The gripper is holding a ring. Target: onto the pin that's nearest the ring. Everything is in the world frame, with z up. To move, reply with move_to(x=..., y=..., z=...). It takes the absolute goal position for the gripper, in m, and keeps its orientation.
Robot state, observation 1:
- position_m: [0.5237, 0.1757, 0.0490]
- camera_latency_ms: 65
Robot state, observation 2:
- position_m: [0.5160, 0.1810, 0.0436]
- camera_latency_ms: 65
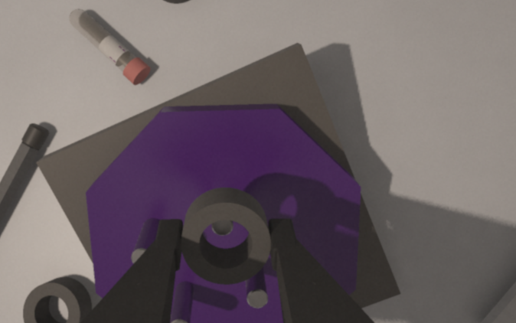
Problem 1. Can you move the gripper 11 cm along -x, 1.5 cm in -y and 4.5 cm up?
move_to(x=0.4060, y=0.1660, z=0.0886)
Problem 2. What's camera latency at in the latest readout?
65 ms
